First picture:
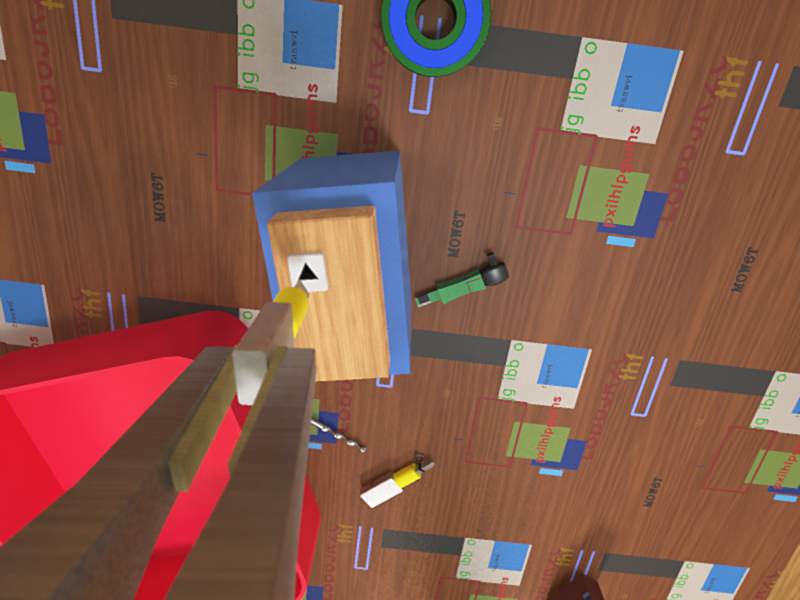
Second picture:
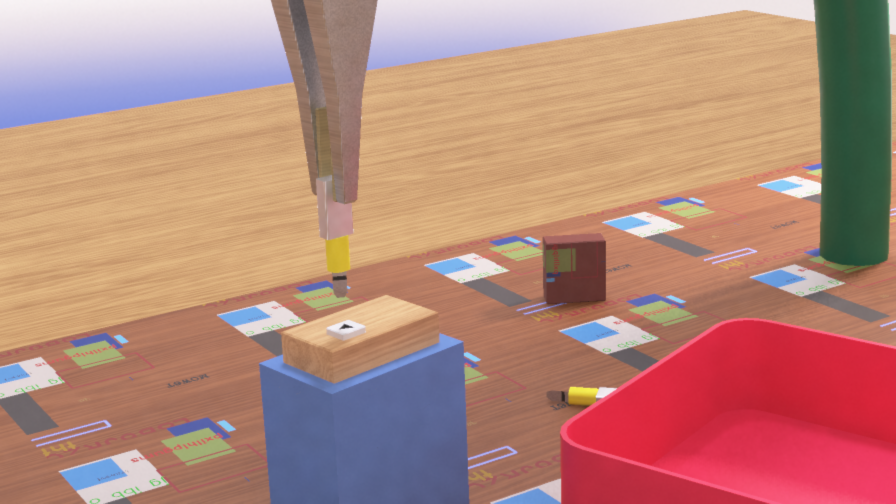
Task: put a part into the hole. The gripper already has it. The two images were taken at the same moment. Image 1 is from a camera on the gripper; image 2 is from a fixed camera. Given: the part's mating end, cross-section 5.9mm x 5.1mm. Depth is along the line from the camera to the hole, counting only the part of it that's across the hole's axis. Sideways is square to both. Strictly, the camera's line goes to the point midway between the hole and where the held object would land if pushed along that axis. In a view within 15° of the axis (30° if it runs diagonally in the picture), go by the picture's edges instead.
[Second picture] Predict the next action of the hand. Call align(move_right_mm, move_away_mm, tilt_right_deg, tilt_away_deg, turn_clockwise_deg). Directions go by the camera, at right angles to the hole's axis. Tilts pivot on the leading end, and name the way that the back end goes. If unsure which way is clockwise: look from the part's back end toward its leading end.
align(1.4, 0.0, 0, 0, -5)
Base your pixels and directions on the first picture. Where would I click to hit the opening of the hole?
[307, 274]
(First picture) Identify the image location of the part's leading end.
[301, 286]
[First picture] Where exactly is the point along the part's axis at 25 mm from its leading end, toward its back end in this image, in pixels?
[281, 322]
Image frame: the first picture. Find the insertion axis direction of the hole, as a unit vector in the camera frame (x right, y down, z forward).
[0.02, -0.40, 0.92]
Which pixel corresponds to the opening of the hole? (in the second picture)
[345, 326]
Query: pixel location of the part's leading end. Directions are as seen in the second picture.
[340, 296]
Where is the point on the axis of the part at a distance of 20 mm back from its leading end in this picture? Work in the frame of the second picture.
[337, 251]
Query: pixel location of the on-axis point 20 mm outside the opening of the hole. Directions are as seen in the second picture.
[343, 282]
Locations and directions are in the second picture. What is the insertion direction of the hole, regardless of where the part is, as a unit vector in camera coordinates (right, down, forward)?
[0.04, 0.95, 0.31]
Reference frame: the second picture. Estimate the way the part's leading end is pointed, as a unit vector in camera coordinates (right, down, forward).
[0.04, 0.95, 0.31]
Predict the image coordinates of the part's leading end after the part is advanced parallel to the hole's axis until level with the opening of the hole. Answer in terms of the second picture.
[342, 327]
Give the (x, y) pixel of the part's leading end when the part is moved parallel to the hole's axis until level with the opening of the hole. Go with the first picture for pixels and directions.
[309, 270]
